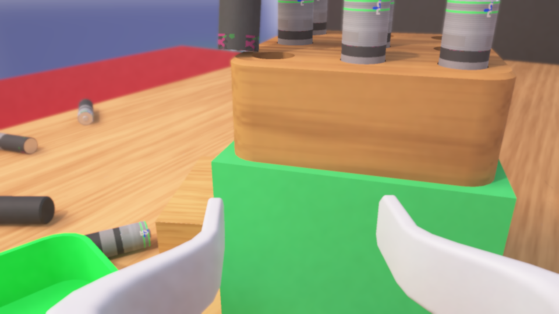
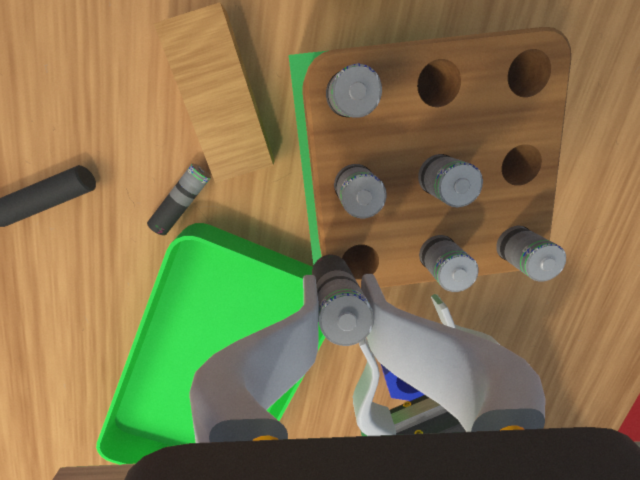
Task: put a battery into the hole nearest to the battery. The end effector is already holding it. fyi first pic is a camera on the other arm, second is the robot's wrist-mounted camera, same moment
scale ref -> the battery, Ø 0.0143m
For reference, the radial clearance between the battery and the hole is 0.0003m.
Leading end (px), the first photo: (238, 50)
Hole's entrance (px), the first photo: (273, 55)
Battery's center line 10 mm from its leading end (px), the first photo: (239, 21)
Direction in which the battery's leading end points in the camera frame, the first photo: [-0.06, 0.97, 0.23]
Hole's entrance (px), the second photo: (360, 262)
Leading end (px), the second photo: (330, 272)
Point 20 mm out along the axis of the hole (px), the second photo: (369, 285)
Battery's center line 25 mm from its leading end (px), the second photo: (336, 291)
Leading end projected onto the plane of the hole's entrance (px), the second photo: (329, 270)
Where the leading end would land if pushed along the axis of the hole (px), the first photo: (238, 54)
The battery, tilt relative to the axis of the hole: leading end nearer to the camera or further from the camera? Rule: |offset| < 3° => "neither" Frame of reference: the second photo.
Further
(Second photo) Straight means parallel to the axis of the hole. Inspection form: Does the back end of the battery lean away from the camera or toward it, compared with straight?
The back end leans 10.2° toward the camera.
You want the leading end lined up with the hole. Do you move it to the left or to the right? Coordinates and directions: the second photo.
Right
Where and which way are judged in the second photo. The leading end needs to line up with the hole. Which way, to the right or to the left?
Right
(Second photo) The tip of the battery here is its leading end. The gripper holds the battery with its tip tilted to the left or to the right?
The tip is tilted to the left.
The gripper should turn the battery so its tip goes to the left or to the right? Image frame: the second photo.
So the tip goes to the right.
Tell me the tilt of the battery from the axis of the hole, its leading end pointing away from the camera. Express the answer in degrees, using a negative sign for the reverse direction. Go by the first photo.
-9.7
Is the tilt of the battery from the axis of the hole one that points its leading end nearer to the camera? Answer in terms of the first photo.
Yes
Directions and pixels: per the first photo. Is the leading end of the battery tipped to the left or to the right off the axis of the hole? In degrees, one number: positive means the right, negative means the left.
-4.3
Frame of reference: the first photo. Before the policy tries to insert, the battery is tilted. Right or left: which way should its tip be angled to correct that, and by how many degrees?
Right, 4.3 degrees
